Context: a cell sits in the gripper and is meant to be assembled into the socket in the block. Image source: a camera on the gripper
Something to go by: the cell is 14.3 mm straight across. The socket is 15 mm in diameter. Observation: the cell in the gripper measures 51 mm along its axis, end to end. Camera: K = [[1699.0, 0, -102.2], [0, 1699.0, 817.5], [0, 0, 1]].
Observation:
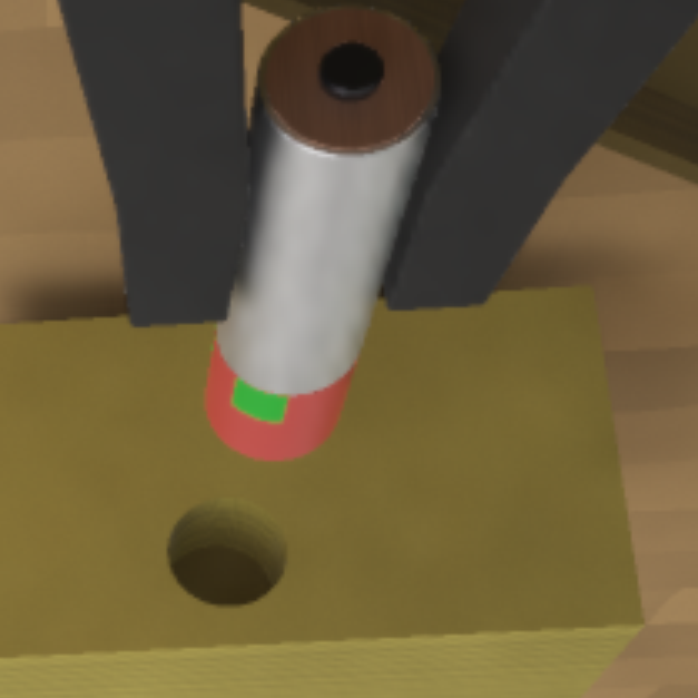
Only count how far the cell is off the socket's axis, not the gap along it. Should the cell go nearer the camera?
Yes
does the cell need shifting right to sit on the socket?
no
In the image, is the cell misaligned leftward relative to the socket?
No
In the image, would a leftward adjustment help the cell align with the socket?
Yes
